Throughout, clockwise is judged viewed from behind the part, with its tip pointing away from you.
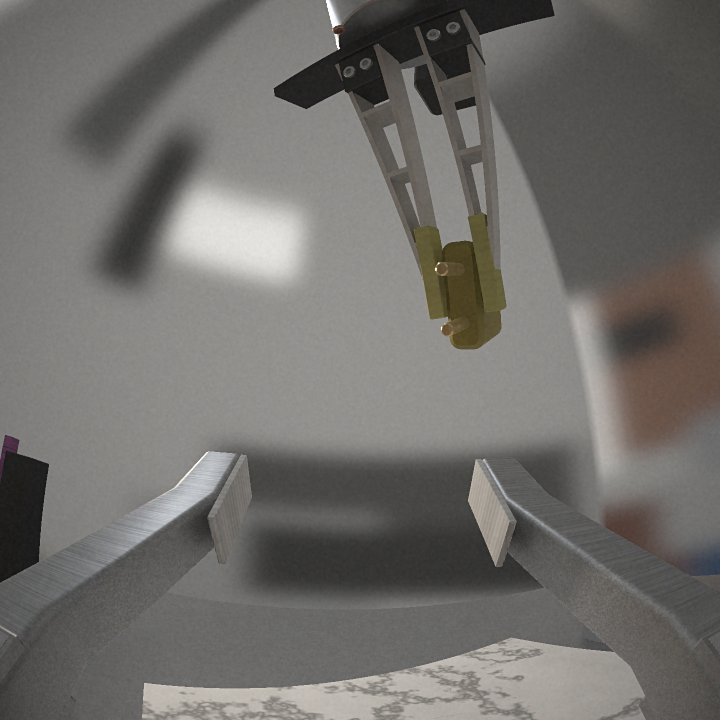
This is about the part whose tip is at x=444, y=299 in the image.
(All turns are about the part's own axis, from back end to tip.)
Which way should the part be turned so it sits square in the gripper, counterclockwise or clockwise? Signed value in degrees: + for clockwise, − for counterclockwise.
5
